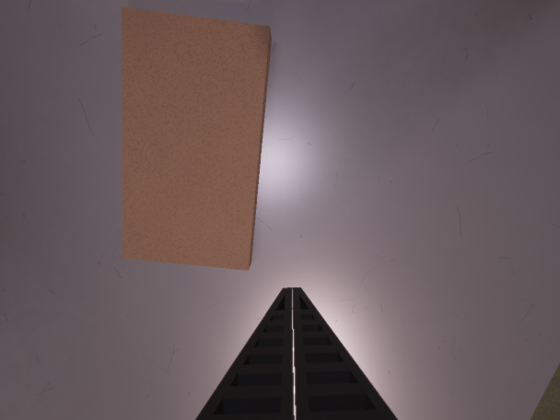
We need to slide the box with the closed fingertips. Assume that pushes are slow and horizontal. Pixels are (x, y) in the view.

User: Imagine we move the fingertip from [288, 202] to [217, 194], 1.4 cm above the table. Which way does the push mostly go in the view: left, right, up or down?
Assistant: left

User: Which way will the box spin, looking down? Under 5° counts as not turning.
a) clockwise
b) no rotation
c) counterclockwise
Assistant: a
